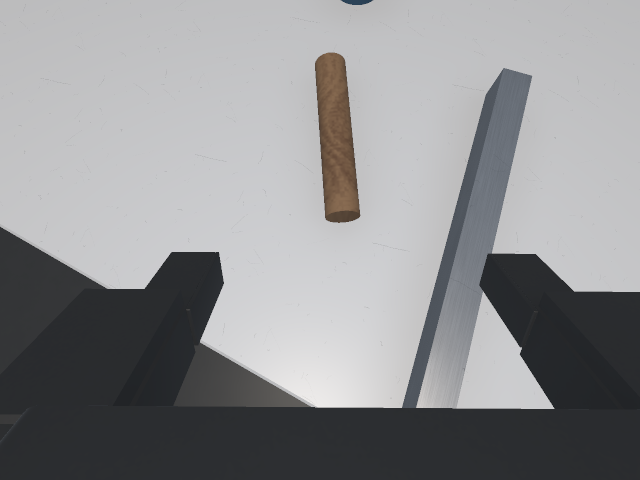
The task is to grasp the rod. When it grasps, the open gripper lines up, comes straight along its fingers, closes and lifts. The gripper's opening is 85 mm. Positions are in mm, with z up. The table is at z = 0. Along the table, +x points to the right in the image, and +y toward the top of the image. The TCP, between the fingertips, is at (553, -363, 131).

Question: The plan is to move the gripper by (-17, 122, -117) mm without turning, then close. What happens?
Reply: It's held firmly, and lifts cleanly.
